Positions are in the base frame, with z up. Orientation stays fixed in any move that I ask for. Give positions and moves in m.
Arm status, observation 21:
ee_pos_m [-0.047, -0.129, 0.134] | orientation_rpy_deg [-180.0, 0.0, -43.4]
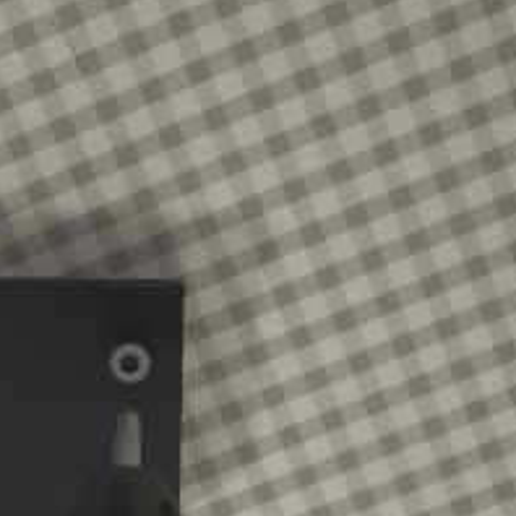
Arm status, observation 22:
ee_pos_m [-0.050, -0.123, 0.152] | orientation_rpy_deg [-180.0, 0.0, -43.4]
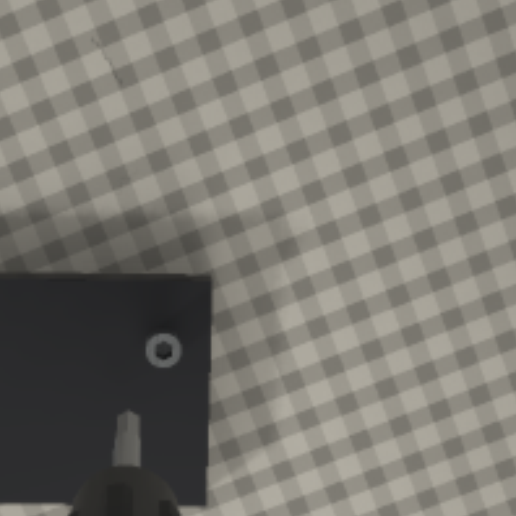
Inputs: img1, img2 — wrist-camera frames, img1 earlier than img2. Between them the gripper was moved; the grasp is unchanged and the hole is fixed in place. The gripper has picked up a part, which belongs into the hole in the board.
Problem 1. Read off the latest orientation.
[-180.0, 0.0, -43.4]
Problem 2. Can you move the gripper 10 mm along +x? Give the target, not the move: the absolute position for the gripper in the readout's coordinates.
[-0.040, -0.123, 0.152]
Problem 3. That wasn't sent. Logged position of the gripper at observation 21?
[-0.047, -0.129, 0.134]
